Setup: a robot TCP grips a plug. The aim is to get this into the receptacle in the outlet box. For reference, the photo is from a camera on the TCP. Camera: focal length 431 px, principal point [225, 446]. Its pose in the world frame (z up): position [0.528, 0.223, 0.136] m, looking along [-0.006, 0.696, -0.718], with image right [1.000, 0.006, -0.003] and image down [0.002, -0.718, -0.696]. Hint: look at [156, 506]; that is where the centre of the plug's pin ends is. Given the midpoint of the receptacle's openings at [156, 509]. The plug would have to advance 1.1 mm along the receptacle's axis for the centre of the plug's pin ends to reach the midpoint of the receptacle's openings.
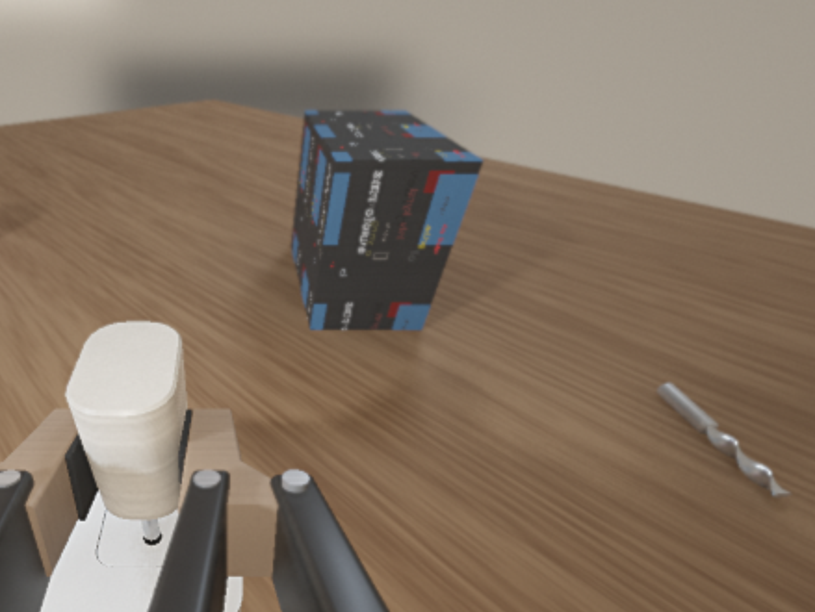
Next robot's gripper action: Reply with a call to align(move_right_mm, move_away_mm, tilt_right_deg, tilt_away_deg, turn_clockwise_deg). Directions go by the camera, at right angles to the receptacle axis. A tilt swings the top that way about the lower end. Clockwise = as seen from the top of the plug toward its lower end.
align(-0.1, -0.3, 0, 0, 0)

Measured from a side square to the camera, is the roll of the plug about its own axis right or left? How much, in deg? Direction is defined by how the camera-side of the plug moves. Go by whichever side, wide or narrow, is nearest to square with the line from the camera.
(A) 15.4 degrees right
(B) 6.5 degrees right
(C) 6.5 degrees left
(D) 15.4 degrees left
D

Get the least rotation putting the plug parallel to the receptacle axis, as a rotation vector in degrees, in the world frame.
[0, 0, 0]

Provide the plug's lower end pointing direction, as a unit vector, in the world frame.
[0.00, 0.00, -1.00]

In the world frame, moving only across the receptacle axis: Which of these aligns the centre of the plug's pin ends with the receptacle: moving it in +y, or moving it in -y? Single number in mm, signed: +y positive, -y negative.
0

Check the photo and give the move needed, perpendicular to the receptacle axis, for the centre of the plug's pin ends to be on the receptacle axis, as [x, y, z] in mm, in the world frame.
[0.0, -0.3, 0.0]

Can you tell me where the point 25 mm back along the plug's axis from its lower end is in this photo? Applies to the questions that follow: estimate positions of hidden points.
[144, 446]

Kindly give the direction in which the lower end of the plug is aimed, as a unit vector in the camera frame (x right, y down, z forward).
[0.00, 0.70, 0.72]

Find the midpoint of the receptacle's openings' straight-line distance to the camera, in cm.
12.8 cm

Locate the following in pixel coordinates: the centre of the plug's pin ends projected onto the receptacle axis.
[156, 506]

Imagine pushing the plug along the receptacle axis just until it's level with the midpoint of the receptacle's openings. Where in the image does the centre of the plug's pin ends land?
[156, 508]
